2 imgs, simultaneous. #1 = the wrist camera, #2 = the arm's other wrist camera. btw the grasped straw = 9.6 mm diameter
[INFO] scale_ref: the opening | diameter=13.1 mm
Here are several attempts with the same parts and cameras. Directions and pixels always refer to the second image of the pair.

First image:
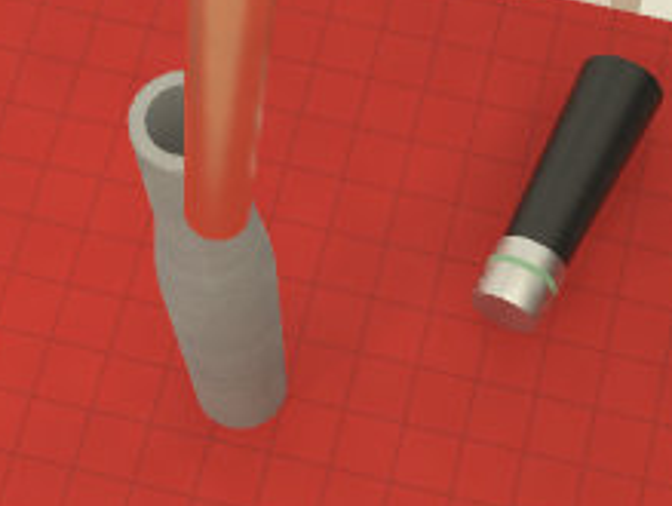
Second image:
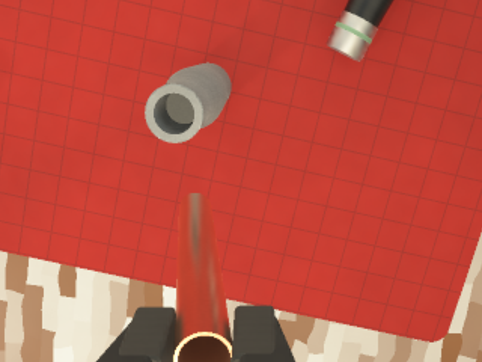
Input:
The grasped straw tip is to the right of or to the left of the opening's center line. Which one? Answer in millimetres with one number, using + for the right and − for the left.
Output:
8

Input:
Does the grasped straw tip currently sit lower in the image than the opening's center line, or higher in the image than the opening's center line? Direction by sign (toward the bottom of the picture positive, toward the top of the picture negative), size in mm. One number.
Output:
26

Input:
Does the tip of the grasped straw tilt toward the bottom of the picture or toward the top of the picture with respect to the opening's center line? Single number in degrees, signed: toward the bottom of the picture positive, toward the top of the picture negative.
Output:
-1

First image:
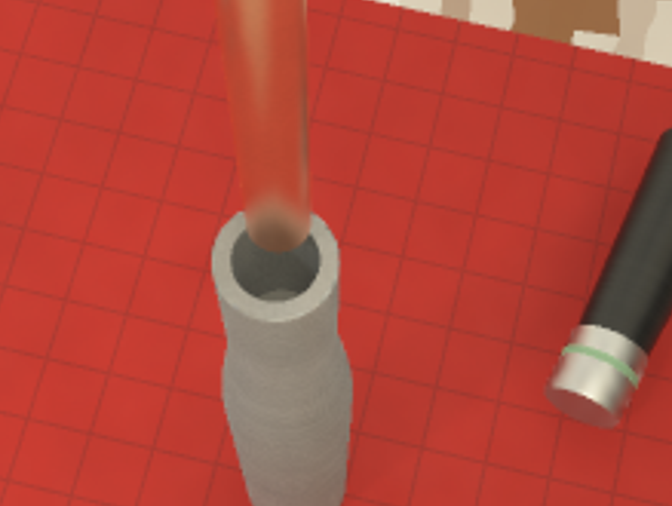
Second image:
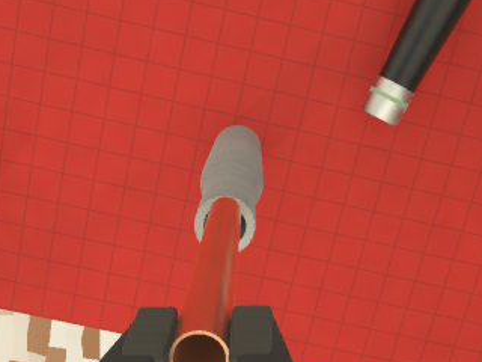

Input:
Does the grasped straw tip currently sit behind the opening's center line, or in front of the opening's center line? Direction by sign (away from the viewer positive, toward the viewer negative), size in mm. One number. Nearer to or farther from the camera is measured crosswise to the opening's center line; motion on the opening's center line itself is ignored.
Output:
-5

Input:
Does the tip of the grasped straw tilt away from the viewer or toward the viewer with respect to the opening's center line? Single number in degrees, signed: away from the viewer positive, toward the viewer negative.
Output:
0
